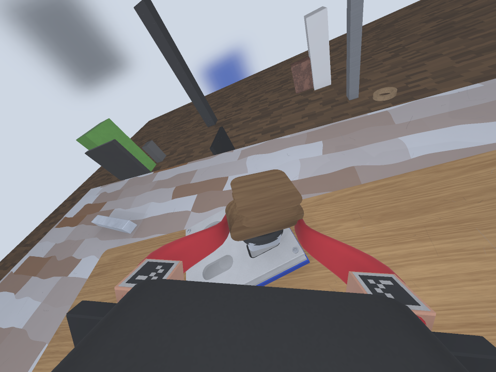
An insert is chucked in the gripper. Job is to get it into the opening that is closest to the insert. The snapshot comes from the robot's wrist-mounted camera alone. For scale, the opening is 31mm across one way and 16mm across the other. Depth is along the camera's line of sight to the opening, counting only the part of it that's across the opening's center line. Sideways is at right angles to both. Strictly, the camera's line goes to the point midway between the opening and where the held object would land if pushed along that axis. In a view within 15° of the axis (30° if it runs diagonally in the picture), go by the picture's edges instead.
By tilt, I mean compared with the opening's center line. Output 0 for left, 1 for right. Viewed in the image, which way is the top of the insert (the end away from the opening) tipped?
1

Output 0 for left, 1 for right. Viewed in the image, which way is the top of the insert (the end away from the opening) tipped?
1

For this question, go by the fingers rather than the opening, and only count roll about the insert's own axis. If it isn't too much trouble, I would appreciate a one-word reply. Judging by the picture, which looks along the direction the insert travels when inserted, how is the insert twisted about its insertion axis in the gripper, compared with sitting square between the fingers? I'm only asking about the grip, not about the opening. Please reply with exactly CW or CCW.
CCW

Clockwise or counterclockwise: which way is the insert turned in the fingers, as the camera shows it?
counterclockwise

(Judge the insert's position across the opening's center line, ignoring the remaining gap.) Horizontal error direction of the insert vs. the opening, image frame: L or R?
R

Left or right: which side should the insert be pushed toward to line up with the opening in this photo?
left
